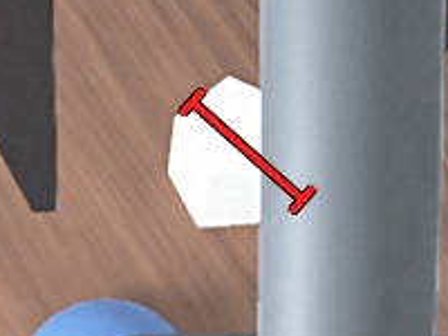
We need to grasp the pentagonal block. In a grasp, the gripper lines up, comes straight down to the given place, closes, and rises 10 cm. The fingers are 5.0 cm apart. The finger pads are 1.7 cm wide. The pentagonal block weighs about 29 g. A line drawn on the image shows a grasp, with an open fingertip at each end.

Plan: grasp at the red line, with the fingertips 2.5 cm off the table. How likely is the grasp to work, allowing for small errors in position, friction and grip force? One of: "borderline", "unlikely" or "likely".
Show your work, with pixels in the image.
Open fingertips: (192, 101) and (302, 199)
Way in: clear.
The fingers overlap it by 0.9 cm from their tips.
Width at the pads: 3.5 cm
Once gripped, the pads press on it head-on.
Weight: about 29 g
Center of mass: (232, 156), 0.2 cm horizontally from the middle of where it's gripped
The pads can hold that.
Answer: likely
